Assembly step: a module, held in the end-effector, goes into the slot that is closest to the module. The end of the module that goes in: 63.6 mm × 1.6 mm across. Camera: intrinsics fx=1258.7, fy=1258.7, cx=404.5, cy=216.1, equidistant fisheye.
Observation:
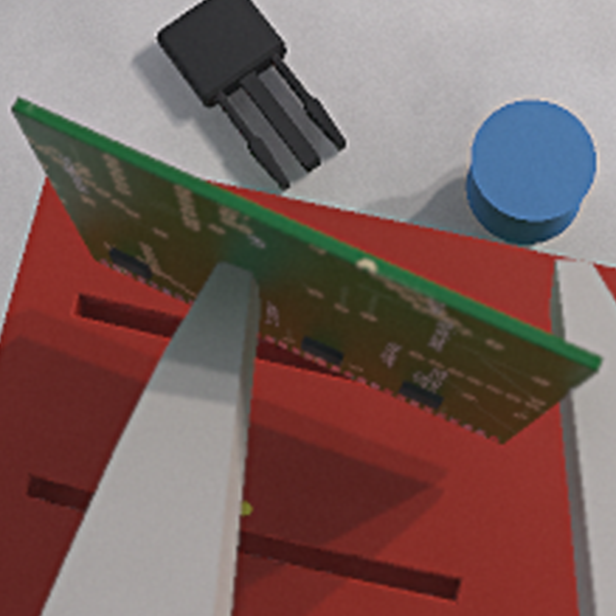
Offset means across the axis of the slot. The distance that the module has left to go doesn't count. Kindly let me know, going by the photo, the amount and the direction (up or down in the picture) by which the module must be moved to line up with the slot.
Up, 0.7 mm

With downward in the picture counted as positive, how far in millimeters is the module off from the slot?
+0.7 mm

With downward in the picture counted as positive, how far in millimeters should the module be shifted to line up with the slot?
-0.7 mm

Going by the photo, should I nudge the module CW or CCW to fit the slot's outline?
Nudge it 11° CCW.

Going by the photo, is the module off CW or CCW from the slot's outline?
It's off 11° CW.

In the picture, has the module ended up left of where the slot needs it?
No

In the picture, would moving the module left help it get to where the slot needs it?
Yes

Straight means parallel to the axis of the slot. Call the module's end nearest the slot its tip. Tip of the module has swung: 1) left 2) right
1

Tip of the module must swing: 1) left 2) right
2

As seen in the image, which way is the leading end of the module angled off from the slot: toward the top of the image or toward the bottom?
bottom

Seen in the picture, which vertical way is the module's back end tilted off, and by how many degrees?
Up, 2°

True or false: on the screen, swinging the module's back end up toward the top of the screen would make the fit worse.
True

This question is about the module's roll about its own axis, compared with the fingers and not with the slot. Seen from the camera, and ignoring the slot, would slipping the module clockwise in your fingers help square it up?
No
